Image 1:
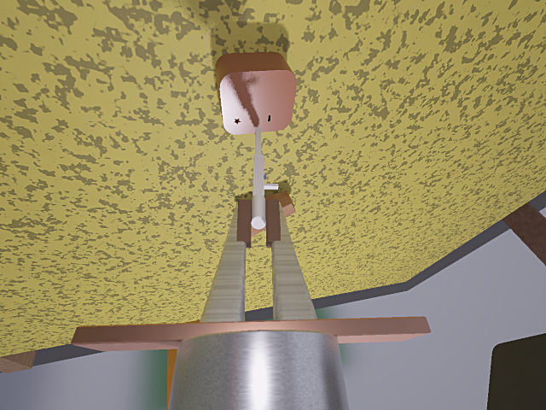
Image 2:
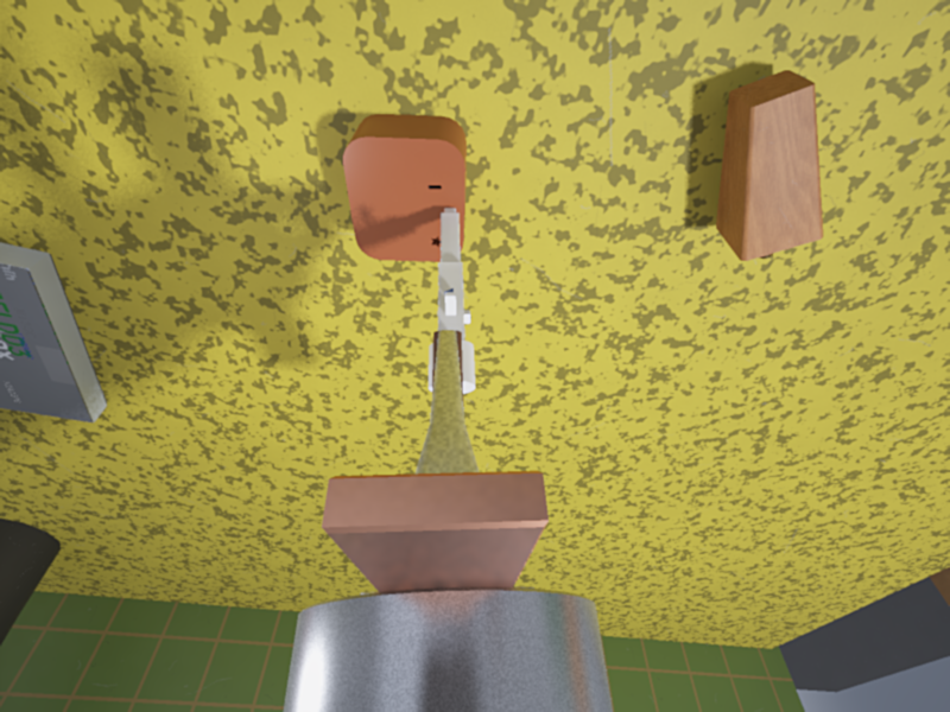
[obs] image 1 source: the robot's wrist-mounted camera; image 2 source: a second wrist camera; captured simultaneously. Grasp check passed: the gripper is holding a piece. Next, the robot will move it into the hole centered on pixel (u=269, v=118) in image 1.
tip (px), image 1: (258, 127)
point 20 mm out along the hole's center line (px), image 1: (276, 136)
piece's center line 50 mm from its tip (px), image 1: (258, 182)
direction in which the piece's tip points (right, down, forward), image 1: [-0.04, -0.82, 0.57]
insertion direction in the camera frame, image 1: [-0.24, -0.78, 0.58]
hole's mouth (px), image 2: (435, 187)
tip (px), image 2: (450, 209)
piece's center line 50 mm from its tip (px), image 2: (451, 311)
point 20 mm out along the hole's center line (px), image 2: (430, 212)
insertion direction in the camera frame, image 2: [0.01, -0.69, 0.73]
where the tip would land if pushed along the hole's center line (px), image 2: (450, 208)
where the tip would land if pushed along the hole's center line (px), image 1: (257, 126)
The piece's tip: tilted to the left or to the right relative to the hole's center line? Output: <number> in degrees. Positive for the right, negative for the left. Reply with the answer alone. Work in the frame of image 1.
12
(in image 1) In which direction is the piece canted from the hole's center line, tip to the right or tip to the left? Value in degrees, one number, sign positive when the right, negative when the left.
12
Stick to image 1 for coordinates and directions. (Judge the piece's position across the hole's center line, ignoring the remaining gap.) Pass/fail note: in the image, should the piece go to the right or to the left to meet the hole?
To the right
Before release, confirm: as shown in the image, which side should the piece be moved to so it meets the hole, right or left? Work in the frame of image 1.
Right
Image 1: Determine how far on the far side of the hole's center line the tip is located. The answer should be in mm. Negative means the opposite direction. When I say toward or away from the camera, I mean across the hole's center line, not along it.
2.5
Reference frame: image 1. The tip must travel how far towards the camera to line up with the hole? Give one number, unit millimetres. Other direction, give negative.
2.5
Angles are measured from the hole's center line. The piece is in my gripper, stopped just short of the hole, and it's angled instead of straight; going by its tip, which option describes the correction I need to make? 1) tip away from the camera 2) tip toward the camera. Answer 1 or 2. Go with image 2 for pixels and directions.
1
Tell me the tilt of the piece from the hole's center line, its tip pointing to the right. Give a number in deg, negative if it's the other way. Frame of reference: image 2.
-4
